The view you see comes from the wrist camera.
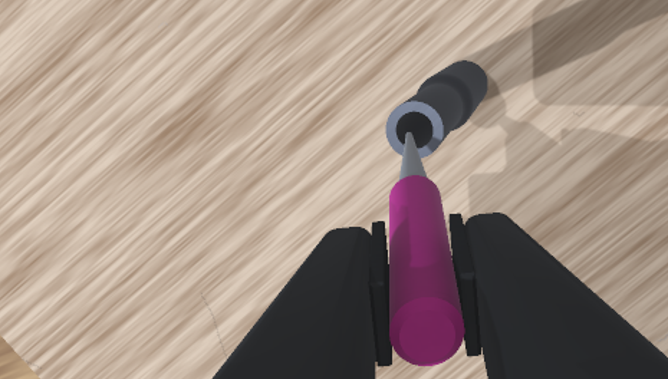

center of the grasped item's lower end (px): (409, 134)
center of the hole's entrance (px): (414, 130)
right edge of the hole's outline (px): (433, 130)
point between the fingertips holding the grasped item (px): (419, 252)
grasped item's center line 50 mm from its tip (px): (416, 218)
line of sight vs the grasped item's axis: 13.6°
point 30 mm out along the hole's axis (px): (388, 153)
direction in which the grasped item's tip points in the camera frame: [-0.11, -0.23, 0.97]
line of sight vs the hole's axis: 11.2°
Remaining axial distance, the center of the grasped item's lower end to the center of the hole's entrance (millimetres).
Unclear from nearly end-on: about 2 to 22 mm. A side view would settle it.
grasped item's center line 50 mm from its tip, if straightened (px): (355, 183)
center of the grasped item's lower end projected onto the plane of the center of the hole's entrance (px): (414, 129)
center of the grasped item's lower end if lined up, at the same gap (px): (408, 135)
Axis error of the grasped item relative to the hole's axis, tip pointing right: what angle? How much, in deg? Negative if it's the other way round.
-9.6
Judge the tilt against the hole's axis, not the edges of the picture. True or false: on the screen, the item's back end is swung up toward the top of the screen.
False
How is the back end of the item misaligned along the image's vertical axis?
Tilted down
